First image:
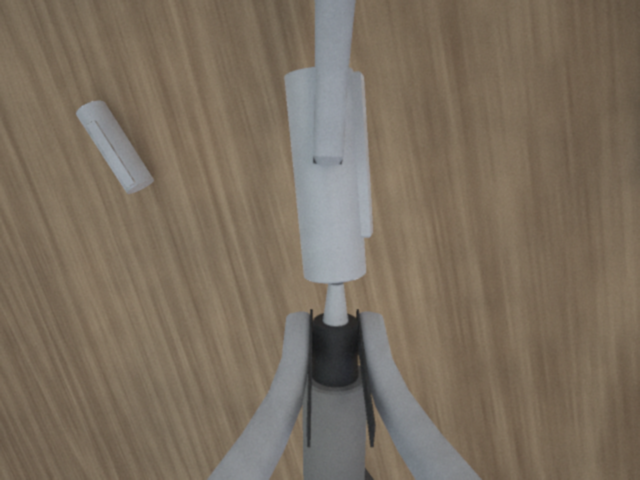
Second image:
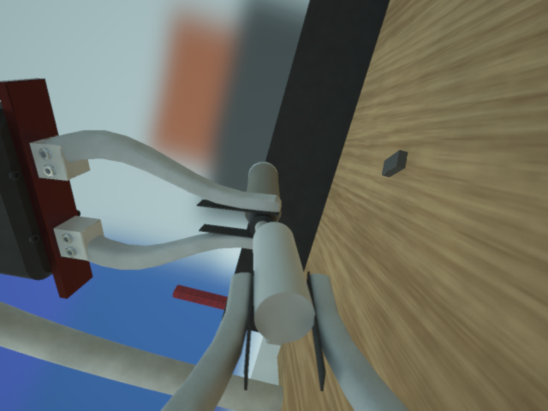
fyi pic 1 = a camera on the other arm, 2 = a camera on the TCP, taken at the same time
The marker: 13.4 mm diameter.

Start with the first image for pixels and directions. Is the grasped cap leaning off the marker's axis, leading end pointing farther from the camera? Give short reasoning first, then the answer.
Leading end at (335, 274)
20 mm back along its center line: (329, 201)
If it were straight, that would be at (335, 201)
The difference has a component of 0.3 px farther from the camera
At about 0.51 px/mm, that's 0.3 / 0.51 = 0.6 mm
Its rear end leans asin(0.6 / 20) = 2° that way, so its leading end points closer to the camera
Answer: No
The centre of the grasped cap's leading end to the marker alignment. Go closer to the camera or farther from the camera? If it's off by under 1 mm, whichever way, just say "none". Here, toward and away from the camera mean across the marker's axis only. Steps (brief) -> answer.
The first image: leading end at (335, 274), marker at (335, 282)
The second image: leading end at (273, 240), marker at (262, 239)
Let g be the gap along the axis, d the offset away from the first image's camera, and s the offset to the right in the first image
s ≈ -0.3 mm
In the first image it looks 2.4 mm out along the axis: 0.94 g + 0.33 d = 2.4
In the second image it looks 4.6 mm across the axis (right is positive): 1.0 d - 0.04 s = 4.6
Solving: g = 0.9 mm, d = 4.6 mm
Answer: Closer
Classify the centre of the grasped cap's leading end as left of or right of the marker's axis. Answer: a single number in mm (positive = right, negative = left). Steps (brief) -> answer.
Leading end at (335, 274), marker at (335, 282)
Gap along the axis ≈ 0.9 mm
Pushed straight on, it lands at (334, 277)
Its miss has a component of 1.0 px left
Scale that way ≈ 3.71 px/mm
Offset = 1.0 / 3.71 = 0.3 mm
Answer: -0.3
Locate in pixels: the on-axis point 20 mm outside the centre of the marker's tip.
(336, 207)
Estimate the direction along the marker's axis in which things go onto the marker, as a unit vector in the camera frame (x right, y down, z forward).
[0.00, 0.97, 0.24]
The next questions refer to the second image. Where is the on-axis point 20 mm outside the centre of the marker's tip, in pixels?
(262, 266)
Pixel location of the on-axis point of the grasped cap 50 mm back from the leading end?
(284, 314)
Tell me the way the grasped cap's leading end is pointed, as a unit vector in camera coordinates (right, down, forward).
[-0.06, -0.34, 0.94]
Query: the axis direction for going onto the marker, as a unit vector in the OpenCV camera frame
[-0.02, -0.42, 0.91]
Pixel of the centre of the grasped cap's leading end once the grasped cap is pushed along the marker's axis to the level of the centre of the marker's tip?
(273, 239)
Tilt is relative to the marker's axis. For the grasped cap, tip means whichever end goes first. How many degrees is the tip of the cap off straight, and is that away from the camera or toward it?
5°, away from the camera
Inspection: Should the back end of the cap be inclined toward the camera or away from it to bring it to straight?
The back end should be inclined 5° away from the camera.
